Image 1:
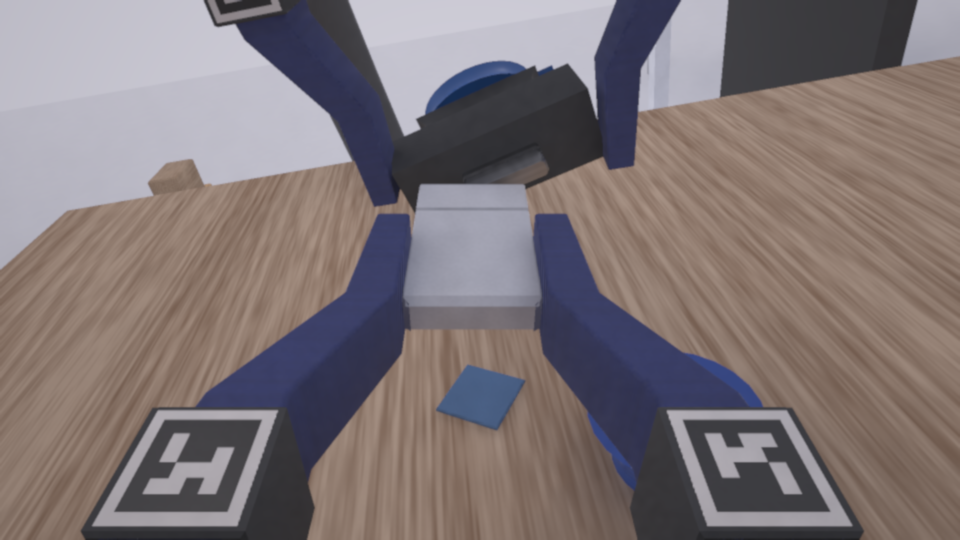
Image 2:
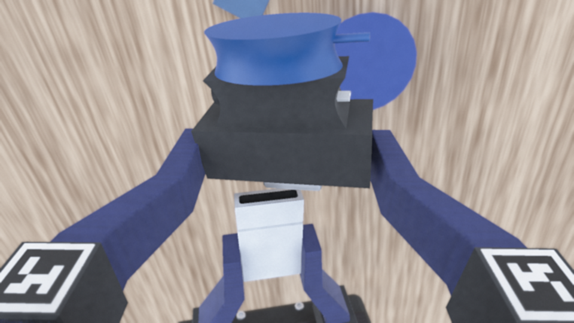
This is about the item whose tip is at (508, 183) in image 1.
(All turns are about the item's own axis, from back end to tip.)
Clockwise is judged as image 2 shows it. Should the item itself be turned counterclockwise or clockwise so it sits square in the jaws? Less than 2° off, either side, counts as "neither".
Counterclockwise
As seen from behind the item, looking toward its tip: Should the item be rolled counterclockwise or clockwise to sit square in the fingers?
Counterclockwise
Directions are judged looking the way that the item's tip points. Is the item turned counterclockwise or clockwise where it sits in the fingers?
Clockwise
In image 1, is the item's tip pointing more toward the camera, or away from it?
Toward
